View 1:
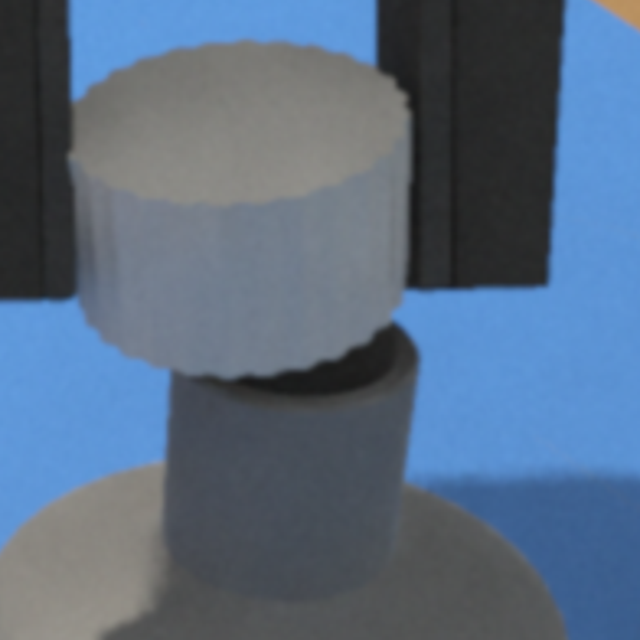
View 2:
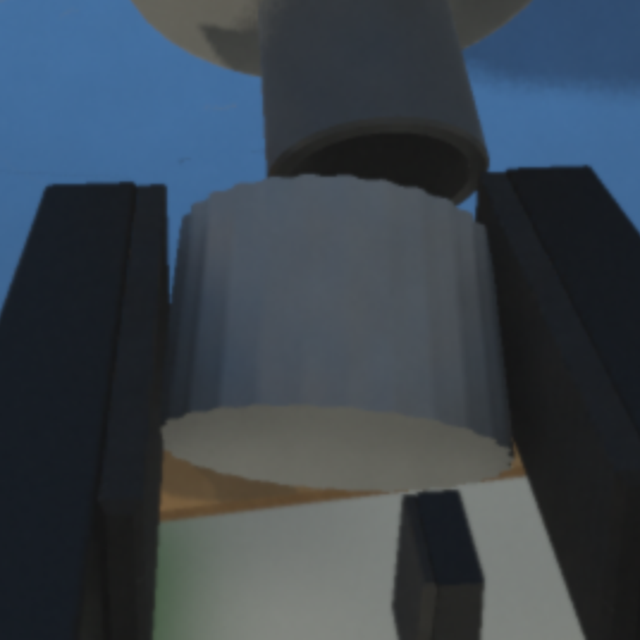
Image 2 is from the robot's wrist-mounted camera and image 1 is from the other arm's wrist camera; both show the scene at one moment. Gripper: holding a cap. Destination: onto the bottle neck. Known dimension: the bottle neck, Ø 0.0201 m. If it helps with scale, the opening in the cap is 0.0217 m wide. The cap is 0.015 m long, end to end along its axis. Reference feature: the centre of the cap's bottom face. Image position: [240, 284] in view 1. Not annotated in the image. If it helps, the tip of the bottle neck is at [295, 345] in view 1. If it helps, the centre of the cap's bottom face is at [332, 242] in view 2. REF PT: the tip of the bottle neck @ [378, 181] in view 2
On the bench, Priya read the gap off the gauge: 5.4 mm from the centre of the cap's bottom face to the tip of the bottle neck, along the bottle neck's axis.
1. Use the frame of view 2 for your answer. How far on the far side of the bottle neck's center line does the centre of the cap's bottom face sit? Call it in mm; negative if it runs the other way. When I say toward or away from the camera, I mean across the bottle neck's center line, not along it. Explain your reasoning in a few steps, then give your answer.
View 2: leading end at [332, 242], bottle neck at [378, 181]
View 1: leading end at [240, 284], bottle neck at [295, 345]
Let g be the gap along the axis, d the offset away from view 2's camera, and s the offset to the right in view 2
s ≈ -4.7 mm
In view 2 it looks 4.2 mm out along the axis: 0.9 g + 0.44 d + 0.01 s = 4.2
In view 1 it looks 4.4 mm out along the axis: 0.88 g - 0.45 d + 0.18 s = 4.4
Solving: g = 5.3 mm, d = -1.2 mm
Answer: -1.2
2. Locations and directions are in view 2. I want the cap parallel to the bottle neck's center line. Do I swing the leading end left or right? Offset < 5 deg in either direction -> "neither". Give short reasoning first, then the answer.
Leading end at [332, 242]
10 mm back along its center line: [331, 380]
If it were straight, that would be at [347, 378]
The difference has a component of 16.1 px left
At about 13.15 px/mm, that's 16.1 / 13.15 = 1.2 mm
Its tail end leans asin(1.2 / 10) = 7° that way, so its leading end points right
Answer: Left
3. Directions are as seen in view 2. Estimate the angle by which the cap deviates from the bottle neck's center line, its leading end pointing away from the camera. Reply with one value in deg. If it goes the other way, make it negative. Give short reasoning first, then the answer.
If it were straight, the cap would be seen about 67° from end-on
It's seen about 70° from end-on
Its tail end leans 70 - 67 = 3° away from the camera, so its leading end points toward the camera
Answer: -3
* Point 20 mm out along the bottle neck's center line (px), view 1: [318, 110]
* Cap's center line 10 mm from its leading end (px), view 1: [236, 171]
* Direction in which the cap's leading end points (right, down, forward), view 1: [0.09, 0.76, 0.65]
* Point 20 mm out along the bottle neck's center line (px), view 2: [420, 450]
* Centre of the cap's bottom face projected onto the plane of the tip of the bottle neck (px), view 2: [326, 180]
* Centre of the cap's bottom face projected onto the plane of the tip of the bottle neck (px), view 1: [236, 344]
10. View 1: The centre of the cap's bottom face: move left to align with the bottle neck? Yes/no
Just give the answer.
No
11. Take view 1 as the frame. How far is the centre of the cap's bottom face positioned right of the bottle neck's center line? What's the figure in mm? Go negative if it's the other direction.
-4.8
